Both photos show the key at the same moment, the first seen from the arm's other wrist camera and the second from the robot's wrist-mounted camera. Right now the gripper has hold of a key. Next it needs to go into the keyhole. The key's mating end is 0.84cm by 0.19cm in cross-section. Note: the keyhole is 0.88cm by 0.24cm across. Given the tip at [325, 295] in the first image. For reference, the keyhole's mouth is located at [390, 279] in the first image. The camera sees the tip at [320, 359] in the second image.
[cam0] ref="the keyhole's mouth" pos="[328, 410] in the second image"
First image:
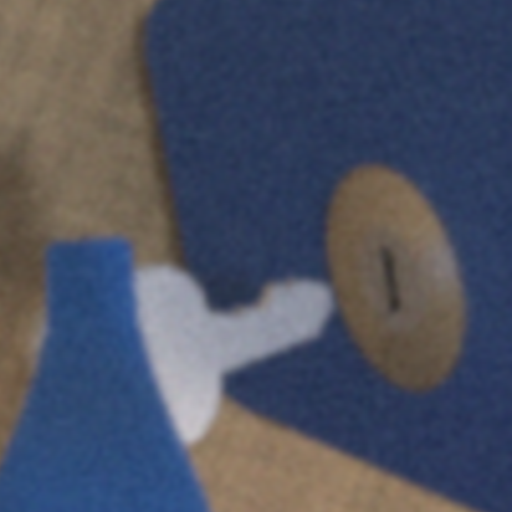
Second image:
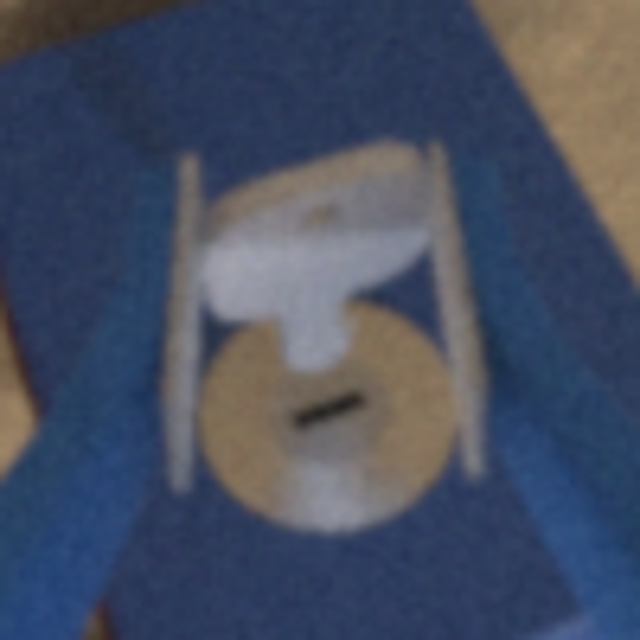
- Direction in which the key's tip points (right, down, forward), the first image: [0.87, -0.30, 0.38]
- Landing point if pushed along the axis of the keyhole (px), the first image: [382, 277]
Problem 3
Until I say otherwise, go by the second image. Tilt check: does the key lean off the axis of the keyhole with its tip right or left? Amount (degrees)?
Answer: 0 deg
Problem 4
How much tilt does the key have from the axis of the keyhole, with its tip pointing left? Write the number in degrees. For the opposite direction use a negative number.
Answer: 0
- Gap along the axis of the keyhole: 9 mm
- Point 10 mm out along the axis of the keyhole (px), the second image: [326, 369]
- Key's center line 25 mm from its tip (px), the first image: [161, 357]
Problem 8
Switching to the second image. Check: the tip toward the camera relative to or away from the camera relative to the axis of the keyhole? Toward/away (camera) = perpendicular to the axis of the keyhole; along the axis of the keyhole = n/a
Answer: Away
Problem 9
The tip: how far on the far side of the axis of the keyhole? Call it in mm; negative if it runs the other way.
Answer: 2
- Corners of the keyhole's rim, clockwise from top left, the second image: [289, 414], [359, 389], [367, 406], [296, 431]
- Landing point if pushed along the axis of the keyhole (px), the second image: [322, 396]
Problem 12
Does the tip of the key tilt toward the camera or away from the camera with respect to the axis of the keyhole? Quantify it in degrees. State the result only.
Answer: Away, 6 deg
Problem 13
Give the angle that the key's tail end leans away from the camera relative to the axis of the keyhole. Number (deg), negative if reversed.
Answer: -6
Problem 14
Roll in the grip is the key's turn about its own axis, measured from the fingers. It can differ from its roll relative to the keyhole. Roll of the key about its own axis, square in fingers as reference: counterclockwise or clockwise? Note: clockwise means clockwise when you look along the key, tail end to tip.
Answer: Counterclockwise
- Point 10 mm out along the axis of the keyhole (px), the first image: [327, 299]
